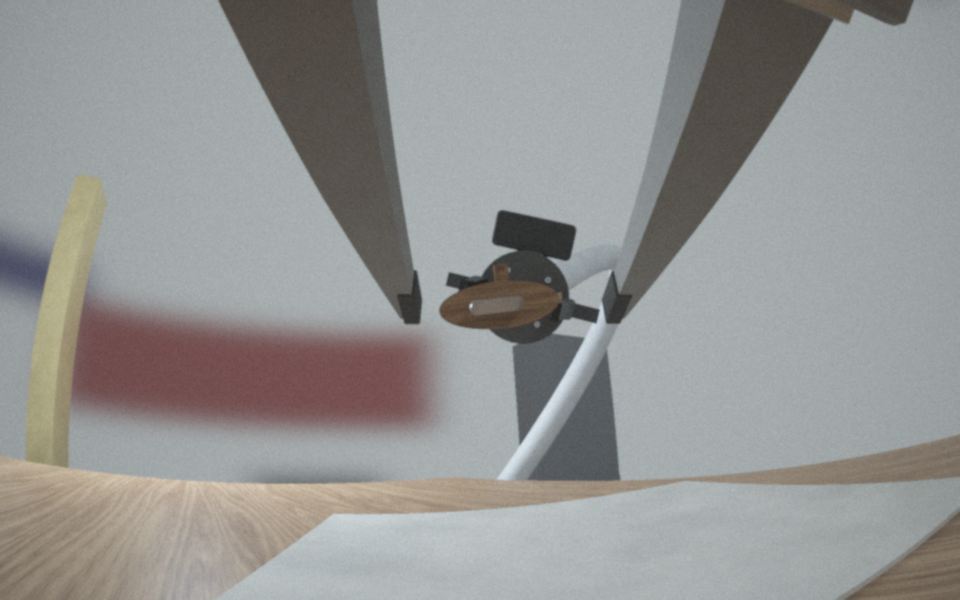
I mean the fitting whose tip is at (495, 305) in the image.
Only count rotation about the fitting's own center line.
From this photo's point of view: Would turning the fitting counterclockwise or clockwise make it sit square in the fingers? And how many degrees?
20 degrees clockwise
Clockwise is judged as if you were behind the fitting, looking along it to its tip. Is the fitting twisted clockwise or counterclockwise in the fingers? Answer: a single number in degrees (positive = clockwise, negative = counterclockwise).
20
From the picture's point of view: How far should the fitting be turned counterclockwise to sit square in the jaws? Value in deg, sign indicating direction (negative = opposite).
-20
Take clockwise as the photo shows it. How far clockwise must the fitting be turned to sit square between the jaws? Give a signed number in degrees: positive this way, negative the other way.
20
